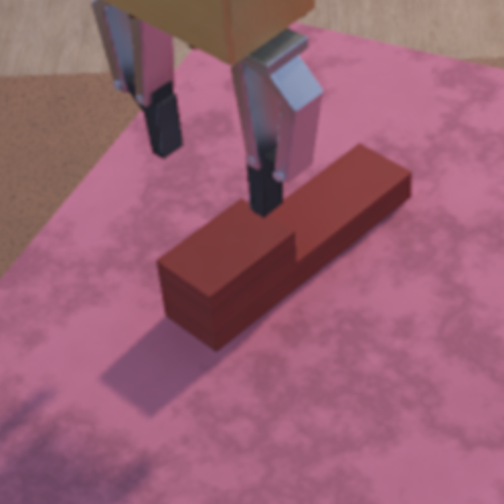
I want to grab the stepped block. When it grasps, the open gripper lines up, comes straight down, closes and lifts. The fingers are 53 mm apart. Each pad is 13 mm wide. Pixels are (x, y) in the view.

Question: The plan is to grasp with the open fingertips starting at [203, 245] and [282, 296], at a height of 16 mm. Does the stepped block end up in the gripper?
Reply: Yes
